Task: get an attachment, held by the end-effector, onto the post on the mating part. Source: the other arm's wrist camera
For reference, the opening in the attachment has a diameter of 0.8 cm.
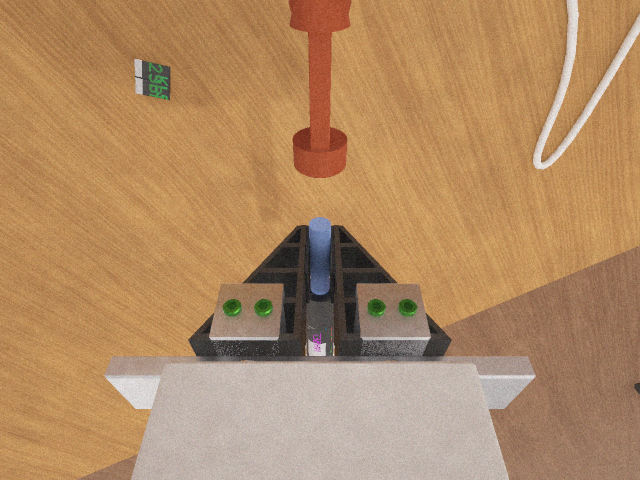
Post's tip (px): (319, 224)
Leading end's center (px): (319, 164)
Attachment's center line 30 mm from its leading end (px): (319, 53)
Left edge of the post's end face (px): (308, 224)
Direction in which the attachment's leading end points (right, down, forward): [0.00, 0.73, 0.68]
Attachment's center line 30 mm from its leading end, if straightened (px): (319, 53)
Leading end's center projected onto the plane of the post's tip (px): (319, 224)

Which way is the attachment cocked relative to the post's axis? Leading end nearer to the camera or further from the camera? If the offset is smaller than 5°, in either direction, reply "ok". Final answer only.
ok
